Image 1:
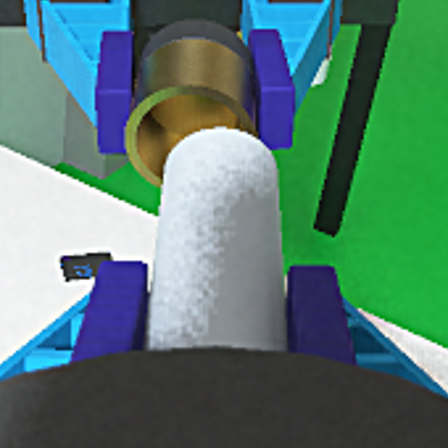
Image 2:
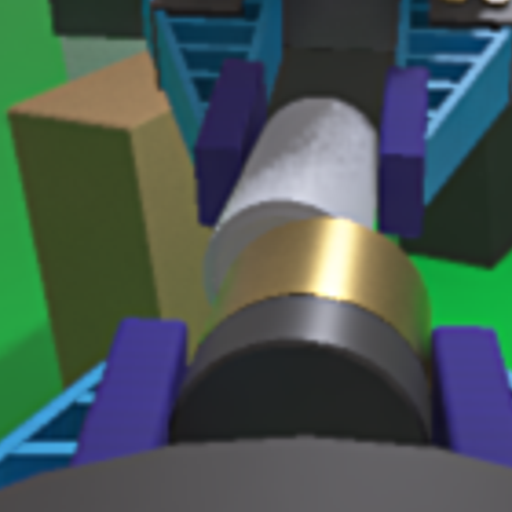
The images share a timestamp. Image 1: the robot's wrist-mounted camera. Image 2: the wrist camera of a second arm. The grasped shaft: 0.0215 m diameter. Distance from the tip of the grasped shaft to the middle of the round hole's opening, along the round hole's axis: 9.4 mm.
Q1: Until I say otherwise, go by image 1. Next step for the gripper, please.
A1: Tilt the grasped shaft's tail end 2° to the near side, pivoting on its leading end. Move the grasped shaft 6 mm left. Then slide it straight in.
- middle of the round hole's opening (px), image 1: [191, 142]
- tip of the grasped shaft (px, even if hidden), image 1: [221, 169]
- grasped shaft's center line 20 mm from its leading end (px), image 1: [219, 239]
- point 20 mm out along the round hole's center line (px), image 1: [185, 202]
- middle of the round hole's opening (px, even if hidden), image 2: [324, 317]
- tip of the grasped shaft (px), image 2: [282, 281]
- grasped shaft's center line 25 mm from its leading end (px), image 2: [302, 215]
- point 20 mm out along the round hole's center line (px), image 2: [336, 251]
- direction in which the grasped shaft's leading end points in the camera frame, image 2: [-0.02, 0.28, -0.96]
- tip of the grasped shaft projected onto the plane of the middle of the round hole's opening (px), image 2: [273, 315]
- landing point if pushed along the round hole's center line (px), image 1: [222, 143]
